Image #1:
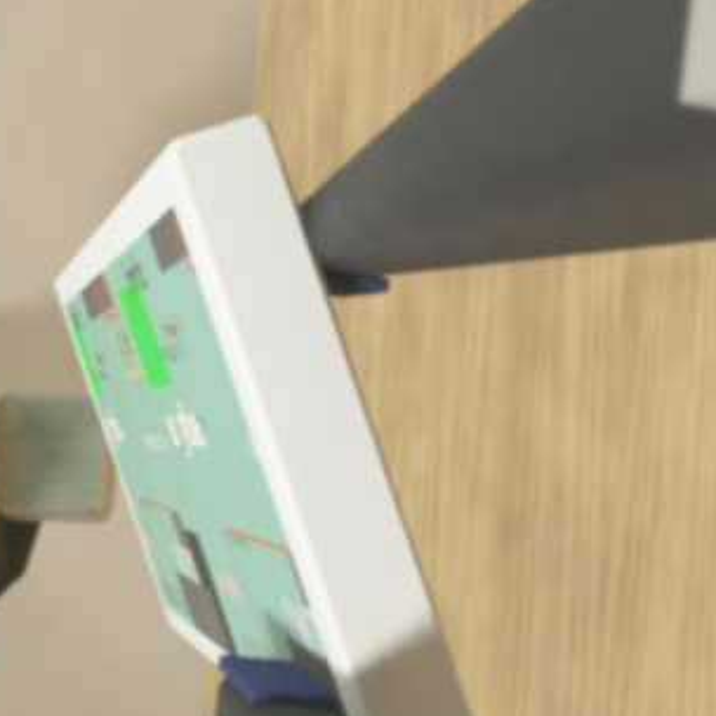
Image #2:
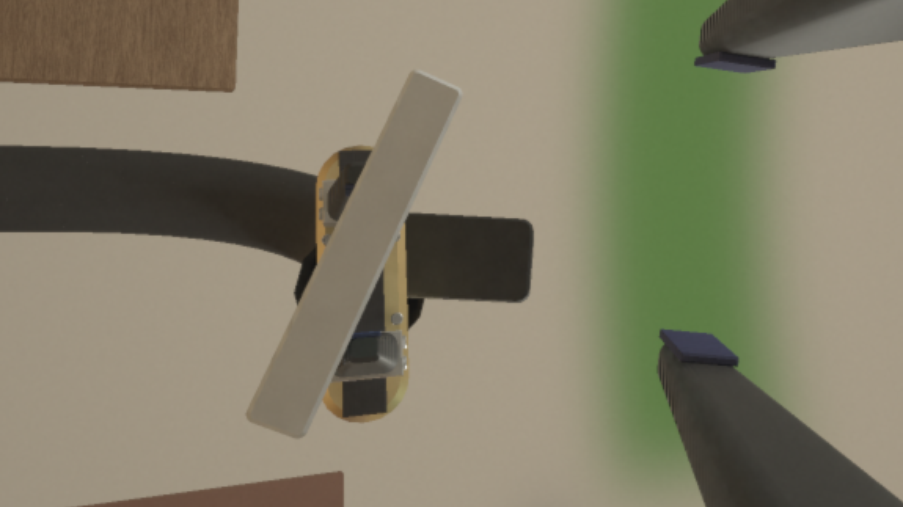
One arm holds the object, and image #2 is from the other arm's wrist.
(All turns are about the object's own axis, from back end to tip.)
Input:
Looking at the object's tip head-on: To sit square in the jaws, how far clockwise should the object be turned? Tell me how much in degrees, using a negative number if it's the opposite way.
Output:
-26
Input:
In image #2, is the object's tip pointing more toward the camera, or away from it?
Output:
toward
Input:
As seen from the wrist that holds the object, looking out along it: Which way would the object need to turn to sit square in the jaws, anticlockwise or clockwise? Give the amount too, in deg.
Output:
26° clockwise
